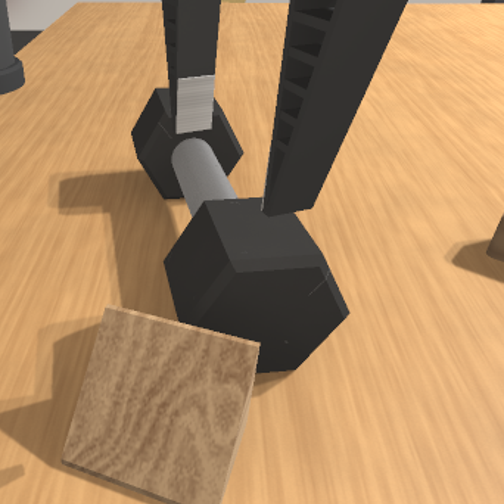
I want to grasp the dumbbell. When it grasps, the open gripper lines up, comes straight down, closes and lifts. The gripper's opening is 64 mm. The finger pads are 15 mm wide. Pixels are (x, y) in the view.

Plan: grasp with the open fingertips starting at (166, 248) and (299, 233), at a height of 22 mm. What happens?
It swings in the fingers, since they grip too far from its center of mass.
